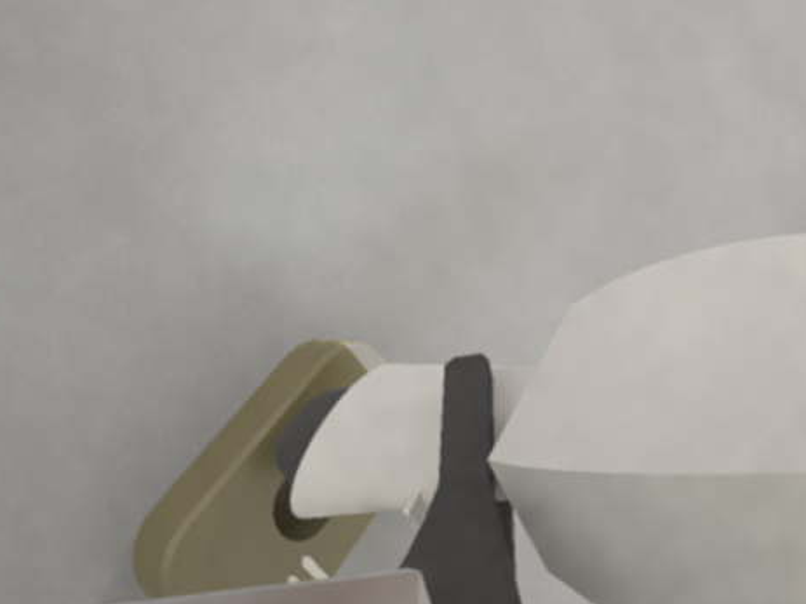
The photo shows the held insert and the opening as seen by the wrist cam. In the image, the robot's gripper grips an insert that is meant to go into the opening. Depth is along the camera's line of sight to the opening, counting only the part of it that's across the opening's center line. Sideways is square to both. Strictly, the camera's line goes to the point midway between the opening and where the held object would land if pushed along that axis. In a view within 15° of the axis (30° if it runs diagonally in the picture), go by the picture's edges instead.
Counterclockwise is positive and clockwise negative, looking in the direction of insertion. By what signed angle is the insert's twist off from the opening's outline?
-8°
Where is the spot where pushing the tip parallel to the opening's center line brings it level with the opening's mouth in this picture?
(299, 434)
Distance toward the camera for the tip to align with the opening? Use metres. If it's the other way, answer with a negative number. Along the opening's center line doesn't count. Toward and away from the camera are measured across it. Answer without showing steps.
-0.0055
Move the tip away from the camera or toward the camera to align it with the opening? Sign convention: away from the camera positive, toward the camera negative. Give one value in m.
0.0055
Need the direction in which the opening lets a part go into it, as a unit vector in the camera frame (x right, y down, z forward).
[-0.65, 0.15, 0.74]
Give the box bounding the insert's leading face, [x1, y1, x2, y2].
[274, 396, 334, 478]
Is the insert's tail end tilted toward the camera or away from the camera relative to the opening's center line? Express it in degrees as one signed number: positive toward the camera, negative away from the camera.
-10
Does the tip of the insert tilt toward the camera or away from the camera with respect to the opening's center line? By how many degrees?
10 degrees toward
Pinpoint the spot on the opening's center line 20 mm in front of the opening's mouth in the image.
(408, 512)
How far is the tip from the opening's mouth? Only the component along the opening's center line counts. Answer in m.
0.0016 m
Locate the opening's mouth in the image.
(320, 482)
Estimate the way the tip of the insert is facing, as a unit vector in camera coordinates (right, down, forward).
[-0.81, 0.24, 0.54]
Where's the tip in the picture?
(305, 436)
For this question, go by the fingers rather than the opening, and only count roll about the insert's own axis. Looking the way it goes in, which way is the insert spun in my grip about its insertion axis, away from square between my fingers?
Clockwise
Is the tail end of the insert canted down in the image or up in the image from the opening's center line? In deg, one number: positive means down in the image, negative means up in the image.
-11
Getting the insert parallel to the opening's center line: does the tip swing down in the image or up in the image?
up
